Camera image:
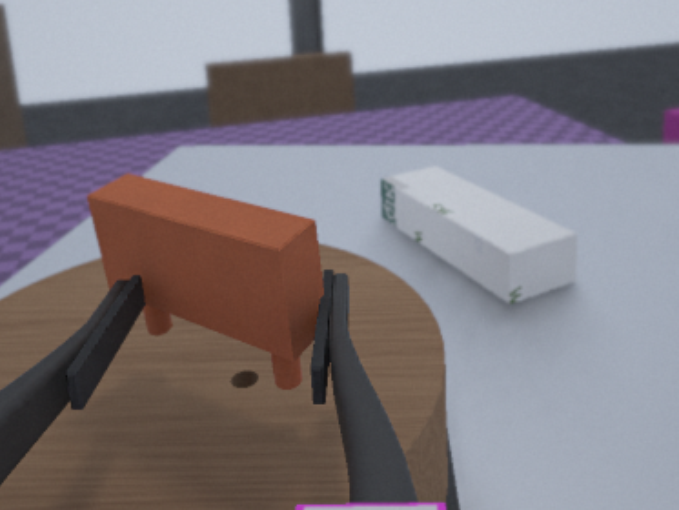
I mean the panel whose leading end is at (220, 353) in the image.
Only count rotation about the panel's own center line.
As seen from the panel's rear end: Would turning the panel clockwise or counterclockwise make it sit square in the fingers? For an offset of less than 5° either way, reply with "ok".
Counterclockwise
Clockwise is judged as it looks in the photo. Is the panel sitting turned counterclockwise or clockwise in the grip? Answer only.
Clockwise
